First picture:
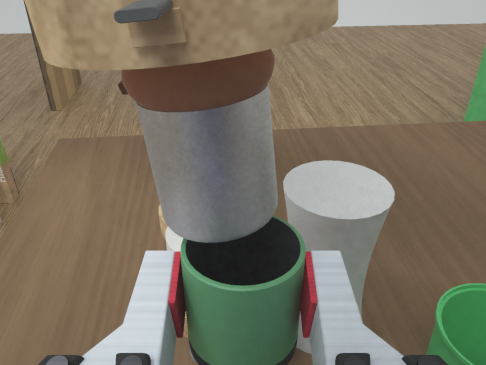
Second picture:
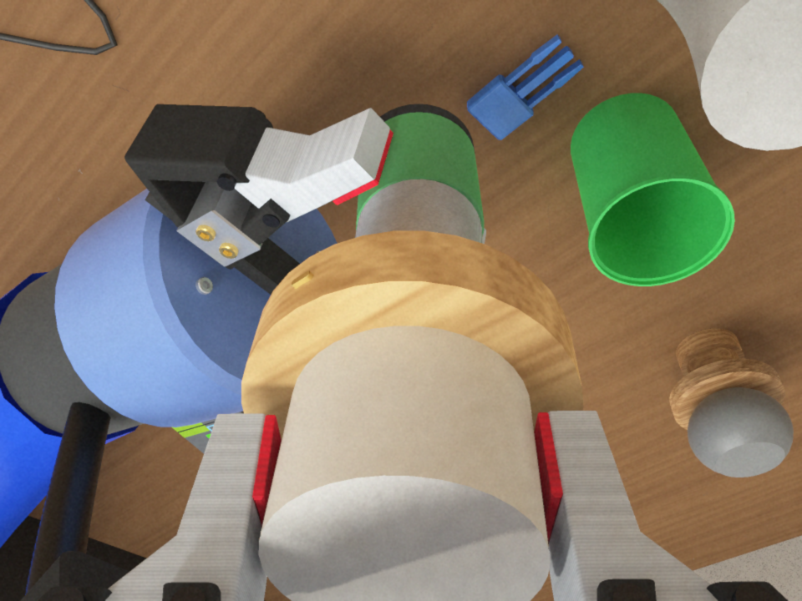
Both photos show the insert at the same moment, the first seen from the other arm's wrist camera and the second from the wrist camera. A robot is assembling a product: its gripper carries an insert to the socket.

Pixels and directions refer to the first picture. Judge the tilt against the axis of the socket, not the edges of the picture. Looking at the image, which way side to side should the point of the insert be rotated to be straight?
Left

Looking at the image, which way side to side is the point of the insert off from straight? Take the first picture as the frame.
Right

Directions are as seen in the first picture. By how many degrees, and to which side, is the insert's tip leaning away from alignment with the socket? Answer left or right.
6.2 degrees, right

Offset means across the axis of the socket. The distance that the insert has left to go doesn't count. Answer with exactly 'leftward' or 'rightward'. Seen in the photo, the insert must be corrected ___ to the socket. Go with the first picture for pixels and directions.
rightward

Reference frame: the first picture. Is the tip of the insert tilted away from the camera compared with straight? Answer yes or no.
no

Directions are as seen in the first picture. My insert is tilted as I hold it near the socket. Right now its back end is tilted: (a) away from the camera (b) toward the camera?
a

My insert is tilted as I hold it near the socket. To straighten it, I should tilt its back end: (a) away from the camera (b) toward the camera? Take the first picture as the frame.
b

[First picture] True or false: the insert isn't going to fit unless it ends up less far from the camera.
True

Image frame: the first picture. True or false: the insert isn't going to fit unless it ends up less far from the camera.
True

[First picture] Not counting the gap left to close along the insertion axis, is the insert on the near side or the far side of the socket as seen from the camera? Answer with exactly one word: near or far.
far
